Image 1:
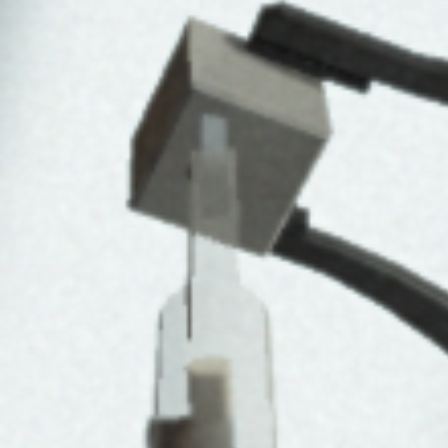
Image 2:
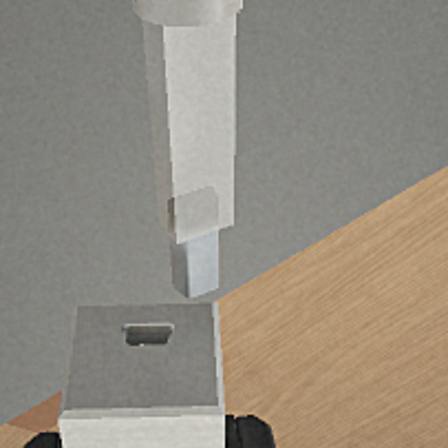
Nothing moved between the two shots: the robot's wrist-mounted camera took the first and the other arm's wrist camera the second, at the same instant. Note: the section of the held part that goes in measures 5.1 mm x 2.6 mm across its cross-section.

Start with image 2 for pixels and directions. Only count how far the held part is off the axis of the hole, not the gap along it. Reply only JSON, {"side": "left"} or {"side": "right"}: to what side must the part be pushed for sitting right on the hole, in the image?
{"side": "left"}
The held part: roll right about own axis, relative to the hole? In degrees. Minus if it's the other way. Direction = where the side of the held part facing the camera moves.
26
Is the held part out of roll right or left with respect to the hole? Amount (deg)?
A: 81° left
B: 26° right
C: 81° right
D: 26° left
B
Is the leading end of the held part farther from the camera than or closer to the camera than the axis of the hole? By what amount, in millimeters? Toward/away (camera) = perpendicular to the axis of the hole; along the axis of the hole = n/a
farther, 1.6 mm
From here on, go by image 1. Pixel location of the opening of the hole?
(206, 163)
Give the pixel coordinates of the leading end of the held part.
(215, 136)
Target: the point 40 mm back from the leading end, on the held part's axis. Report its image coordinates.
(214, 398)
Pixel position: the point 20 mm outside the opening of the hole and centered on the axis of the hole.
(211, 272)
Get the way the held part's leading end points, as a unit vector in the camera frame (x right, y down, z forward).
[-0.03, -0.48, 0.88]
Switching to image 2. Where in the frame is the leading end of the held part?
(198, 286)
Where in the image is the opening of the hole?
(147, 334)
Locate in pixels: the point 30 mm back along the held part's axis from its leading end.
(188, 17)
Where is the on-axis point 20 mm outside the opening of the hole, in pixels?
(136, 183)
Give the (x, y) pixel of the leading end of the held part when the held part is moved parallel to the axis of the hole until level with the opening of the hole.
(199, 321)
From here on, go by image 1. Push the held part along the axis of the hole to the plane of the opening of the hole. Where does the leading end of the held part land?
(213, 111)
